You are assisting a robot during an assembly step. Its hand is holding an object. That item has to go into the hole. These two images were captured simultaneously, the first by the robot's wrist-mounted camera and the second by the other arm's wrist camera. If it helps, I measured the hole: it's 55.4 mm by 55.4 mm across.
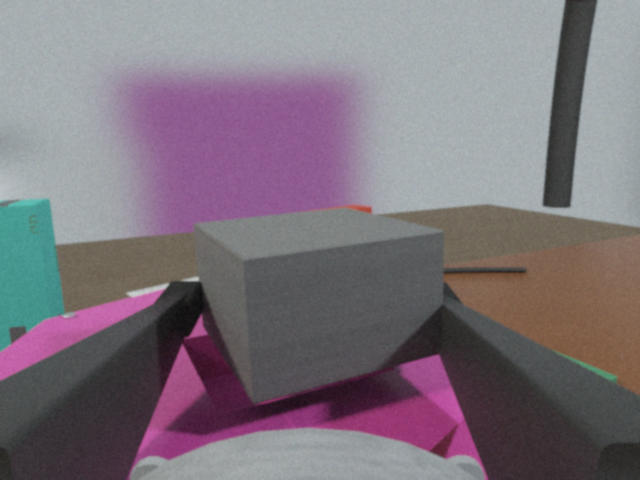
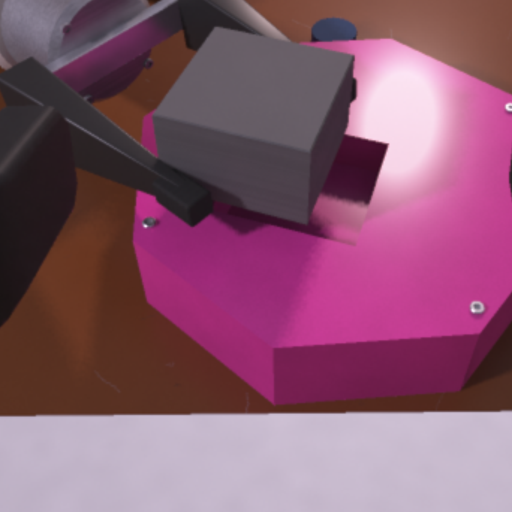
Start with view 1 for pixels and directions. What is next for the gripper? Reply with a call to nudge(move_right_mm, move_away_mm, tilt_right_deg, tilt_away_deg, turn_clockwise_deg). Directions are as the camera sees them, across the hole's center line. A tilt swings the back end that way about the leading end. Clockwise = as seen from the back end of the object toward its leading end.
nudge(-10.5, 13.4, 1, 0, 0)

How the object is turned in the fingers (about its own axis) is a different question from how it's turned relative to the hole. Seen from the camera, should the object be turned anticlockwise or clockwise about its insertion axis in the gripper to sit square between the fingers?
Clockwise

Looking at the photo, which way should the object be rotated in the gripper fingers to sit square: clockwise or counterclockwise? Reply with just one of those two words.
clockwise

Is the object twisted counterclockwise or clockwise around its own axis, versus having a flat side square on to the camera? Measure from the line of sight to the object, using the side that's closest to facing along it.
Counterclockwise
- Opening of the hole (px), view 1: (279, 353)
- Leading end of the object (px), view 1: (312, 340)
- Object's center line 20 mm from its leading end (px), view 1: (309, 277)
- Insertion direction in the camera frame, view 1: [0.02, 0.98, 0.20]
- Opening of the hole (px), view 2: (303, 175)
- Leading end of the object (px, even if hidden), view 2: (259, 156)
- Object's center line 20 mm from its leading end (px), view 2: (258, 116)
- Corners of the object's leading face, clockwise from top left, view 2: (220, 98), (346, 127), (306, 224), (164, 187)
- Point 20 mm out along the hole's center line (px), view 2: (304, 138)
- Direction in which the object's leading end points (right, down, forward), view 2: [-0.01, 0.71, 0.70]
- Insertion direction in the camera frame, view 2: [0.00, 0.70, 0.71]
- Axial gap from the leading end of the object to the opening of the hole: 0.010 m
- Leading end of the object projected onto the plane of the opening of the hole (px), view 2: (260, 174)
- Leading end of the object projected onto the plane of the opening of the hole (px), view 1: (312, 370)

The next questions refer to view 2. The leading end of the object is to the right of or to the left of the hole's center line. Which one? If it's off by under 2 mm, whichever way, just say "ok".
Left
